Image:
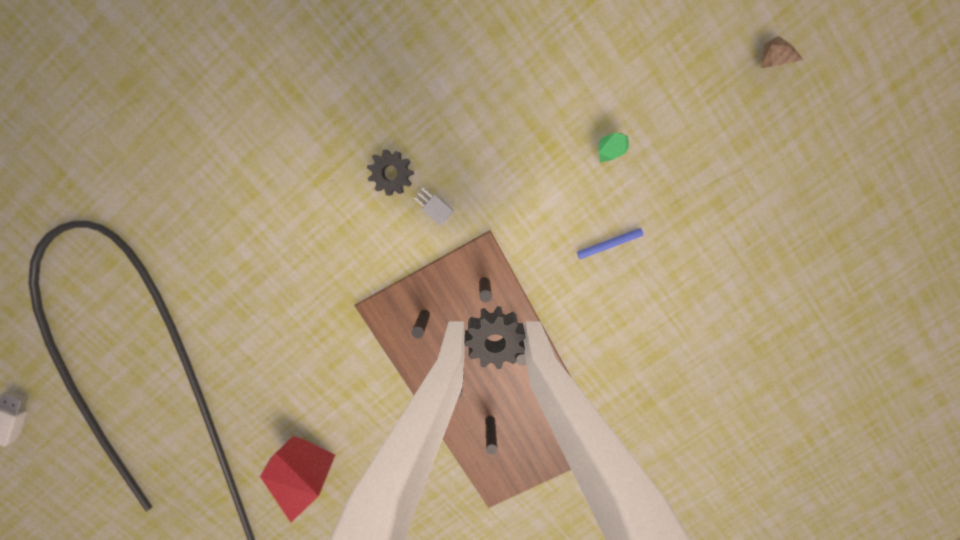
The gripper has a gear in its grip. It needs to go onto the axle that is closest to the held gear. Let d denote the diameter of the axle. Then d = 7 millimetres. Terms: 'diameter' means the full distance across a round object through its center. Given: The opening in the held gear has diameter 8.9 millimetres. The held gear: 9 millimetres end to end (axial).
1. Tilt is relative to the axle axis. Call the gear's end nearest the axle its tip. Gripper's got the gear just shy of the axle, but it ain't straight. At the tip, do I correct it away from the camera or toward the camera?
Away
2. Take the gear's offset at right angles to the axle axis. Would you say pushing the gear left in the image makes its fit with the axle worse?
No
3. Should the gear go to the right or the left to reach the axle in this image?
The left
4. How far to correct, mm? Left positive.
2.6 mm
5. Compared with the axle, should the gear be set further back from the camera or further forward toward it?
Further forward
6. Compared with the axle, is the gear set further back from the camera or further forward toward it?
Further back
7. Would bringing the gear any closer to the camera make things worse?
No
